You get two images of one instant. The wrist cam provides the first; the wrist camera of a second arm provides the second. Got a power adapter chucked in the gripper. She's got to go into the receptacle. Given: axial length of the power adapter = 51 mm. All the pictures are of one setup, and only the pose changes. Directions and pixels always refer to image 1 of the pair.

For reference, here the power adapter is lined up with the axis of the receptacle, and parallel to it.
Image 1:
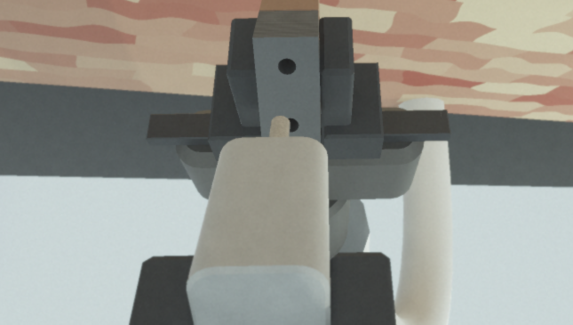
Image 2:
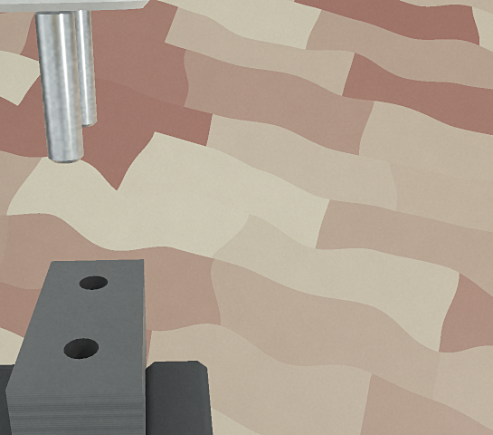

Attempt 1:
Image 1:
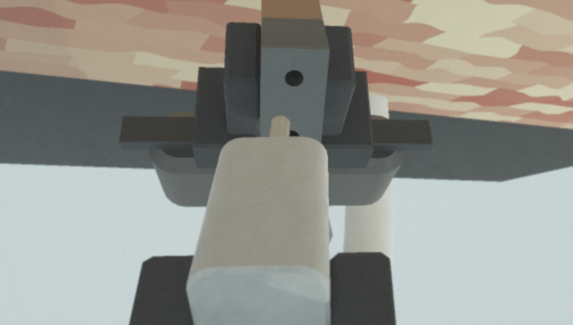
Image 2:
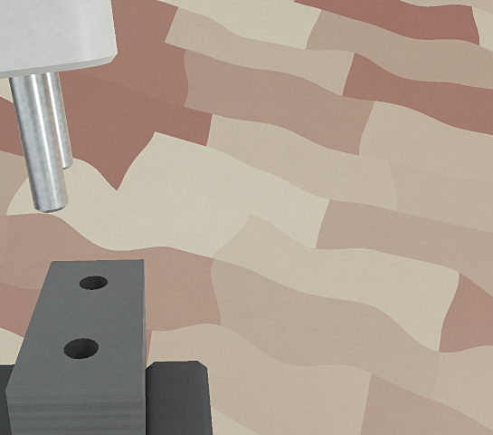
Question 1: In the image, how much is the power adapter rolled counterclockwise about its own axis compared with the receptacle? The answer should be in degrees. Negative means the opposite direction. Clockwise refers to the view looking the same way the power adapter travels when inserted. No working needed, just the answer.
+5

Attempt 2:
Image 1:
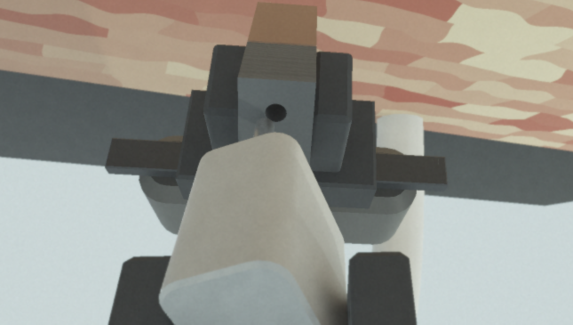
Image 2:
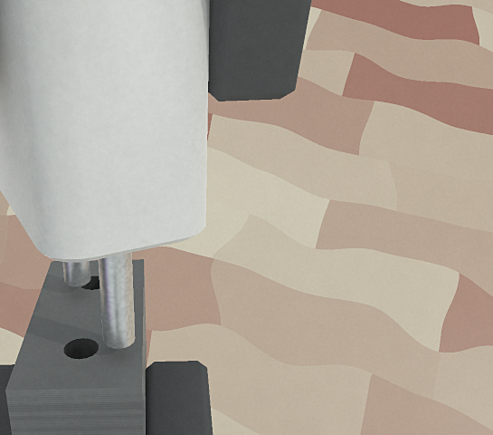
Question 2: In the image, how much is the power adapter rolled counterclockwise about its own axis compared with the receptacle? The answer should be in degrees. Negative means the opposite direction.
+24
